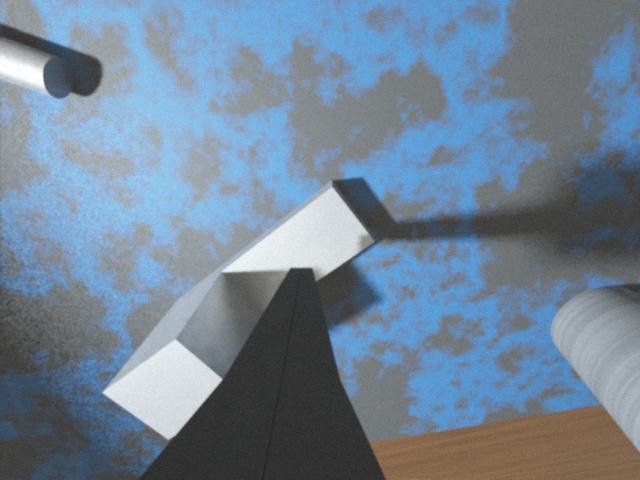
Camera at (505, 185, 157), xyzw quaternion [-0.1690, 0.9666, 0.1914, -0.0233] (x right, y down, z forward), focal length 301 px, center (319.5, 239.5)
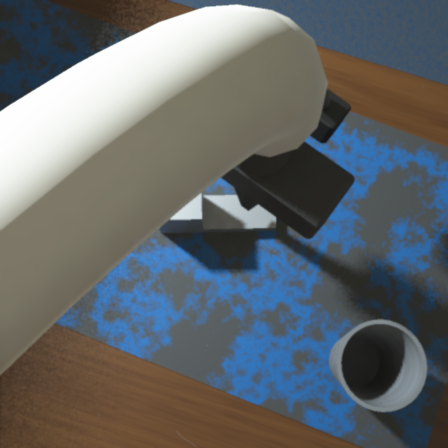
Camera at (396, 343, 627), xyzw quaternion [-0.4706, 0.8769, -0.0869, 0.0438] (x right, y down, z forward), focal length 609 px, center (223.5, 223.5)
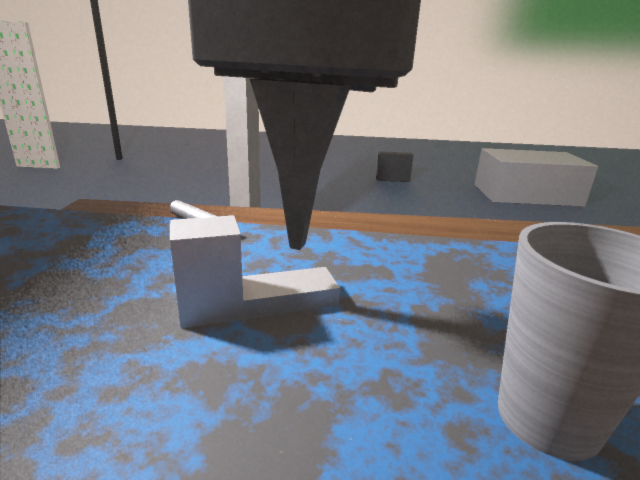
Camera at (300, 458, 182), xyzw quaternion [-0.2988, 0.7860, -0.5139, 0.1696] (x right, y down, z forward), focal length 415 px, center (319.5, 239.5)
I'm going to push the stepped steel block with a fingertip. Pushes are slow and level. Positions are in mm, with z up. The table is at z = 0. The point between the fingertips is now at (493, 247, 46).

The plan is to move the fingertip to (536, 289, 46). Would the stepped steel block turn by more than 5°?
Yes.

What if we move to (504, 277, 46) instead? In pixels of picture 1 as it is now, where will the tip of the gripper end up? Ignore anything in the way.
(257, 323)

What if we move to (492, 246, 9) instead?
(309, 240)

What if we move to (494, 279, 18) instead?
(285, 299)
